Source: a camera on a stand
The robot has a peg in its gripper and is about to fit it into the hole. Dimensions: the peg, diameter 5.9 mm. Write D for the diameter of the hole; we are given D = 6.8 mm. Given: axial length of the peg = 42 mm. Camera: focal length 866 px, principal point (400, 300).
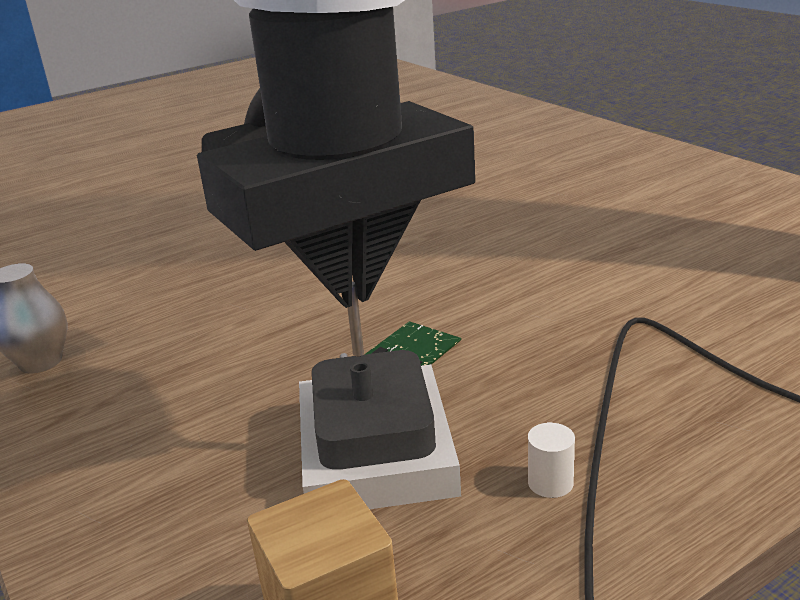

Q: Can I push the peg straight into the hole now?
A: Yes. It's lined up and straight, so slide it straight in.
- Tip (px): (358, 354)
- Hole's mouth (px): (360, 366)
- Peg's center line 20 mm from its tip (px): (354, 321)
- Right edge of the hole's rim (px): (366, 365)
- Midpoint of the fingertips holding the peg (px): (354, 302)
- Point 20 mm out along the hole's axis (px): (356, 334)
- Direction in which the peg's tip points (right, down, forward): [0.07, 0.87, 0.48]
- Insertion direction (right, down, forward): [0.07, 0.87, 0.48]
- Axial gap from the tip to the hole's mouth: 8 mm
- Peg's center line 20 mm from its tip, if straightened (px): (354, 321)
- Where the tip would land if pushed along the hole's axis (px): (360, 366)
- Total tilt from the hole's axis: 0 deg
